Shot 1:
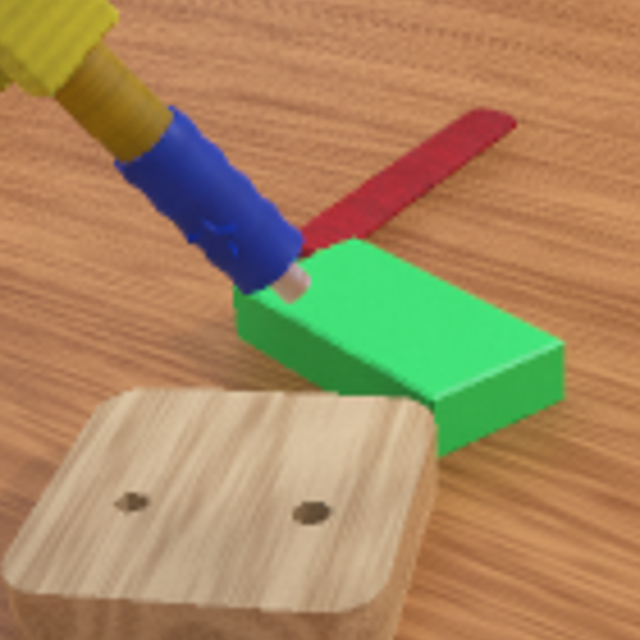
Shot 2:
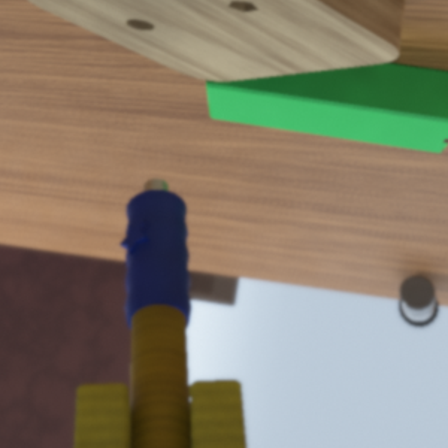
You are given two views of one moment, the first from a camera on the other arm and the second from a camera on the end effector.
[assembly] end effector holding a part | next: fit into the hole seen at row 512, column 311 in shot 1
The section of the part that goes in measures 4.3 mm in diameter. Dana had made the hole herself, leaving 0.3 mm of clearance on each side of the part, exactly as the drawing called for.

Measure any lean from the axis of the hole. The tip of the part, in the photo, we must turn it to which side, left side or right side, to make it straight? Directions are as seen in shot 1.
left

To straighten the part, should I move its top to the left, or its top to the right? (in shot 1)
Top to the right

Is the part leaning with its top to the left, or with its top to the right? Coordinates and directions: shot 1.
Top to the left

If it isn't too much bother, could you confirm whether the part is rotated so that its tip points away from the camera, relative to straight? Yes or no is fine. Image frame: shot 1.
Yes

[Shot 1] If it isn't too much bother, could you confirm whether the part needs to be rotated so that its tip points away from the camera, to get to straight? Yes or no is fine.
No

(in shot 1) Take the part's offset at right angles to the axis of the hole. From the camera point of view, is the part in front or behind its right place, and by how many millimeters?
Behind, 8.7 mm

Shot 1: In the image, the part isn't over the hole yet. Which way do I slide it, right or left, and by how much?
Left, 0.9 mm

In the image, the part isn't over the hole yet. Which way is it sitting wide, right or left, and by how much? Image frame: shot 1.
Right, 0.9 mm

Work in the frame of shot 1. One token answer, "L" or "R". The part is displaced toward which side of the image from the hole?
R
